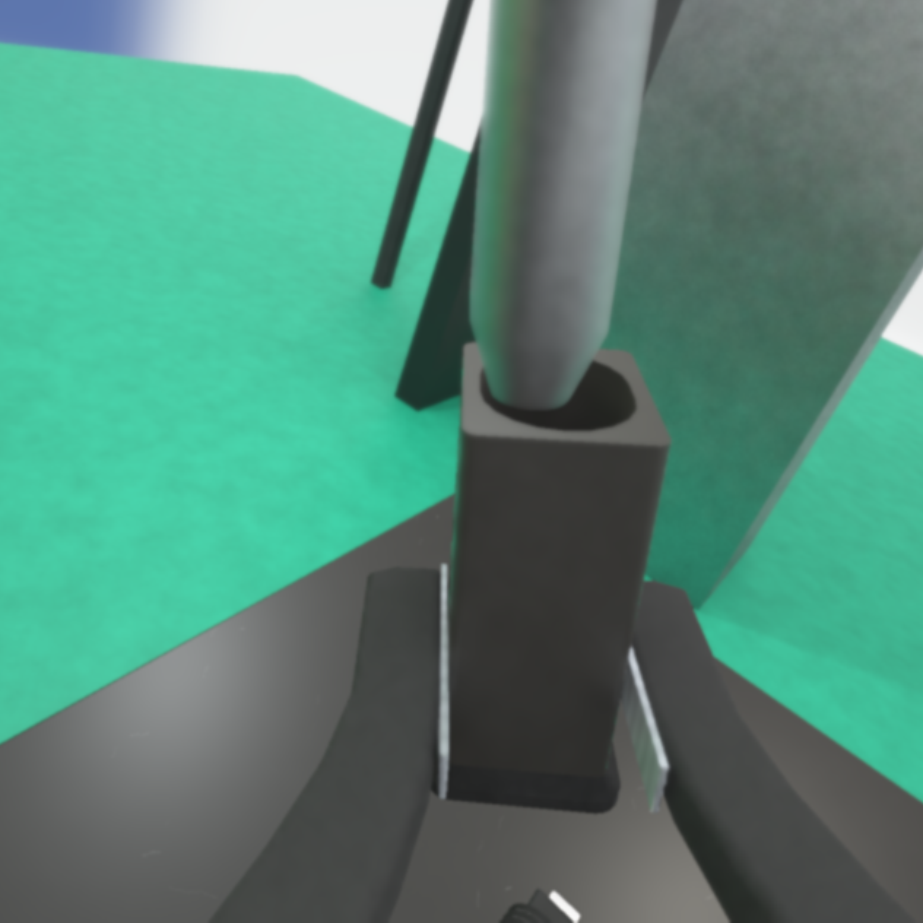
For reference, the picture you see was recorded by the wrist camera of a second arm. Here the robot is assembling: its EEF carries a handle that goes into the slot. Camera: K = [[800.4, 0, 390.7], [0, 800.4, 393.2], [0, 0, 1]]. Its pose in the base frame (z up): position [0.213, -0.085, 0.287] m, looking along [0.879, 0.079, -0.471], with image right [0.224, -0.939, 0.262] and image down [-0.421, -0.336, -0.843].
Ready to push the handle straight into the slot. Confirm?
Not yet. Shift the handle 26 mm to the far side. Then guide it straight in.
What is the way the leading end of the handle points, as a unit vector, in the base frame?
[0.00, -0.25, -0.97]
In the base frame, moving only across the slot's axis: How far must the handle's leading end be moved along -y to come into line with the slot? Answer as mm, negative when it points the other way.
1
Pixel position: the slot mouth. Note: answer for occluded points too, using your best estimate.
(555, 387)
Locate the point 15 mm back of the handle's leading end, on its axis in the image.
(560, 74)
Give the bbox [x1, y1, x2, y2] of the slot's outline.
[479, 351, 636, 431]
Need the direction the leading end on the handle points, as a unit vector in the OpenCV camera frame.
[-0.02, 0.90, 0.44]
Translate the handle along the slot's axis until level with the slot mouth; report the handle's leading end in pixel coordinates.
(509, 566)
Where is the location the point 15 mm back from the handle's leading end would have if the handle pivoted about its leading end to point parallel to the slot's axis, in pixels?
(560, 74)
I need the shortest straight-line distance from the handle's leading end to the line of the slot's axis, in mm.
26 mm
